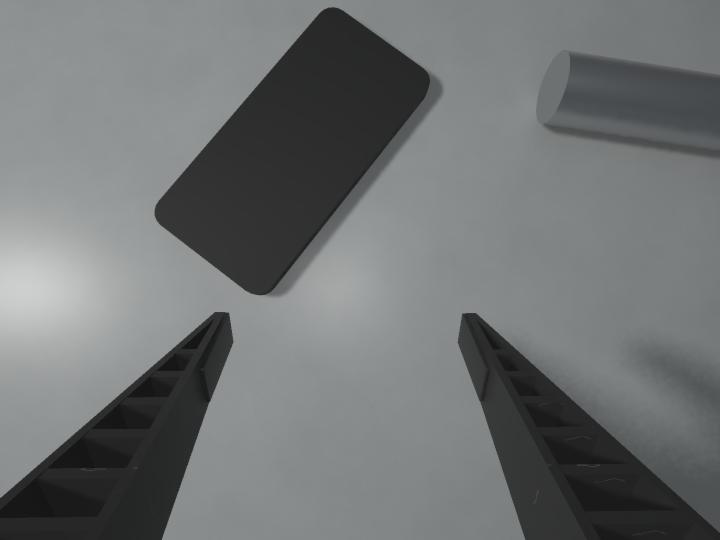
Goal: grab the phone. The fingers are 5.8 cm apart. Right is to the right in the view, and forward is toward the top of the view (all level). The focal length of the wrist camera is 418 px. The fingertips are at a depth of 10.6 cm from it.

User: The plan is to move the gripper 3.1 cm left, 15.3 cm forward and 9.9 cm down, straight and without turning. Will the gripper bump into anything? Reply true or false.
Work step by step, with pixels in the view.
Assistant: Path of the gripper's tip: (346, 327) to (288, 34)
Height above the table: 10.0 cm to 0.1 cm
After 16.7 cm, a finger hits the phone at (353, 60).
Answer: true
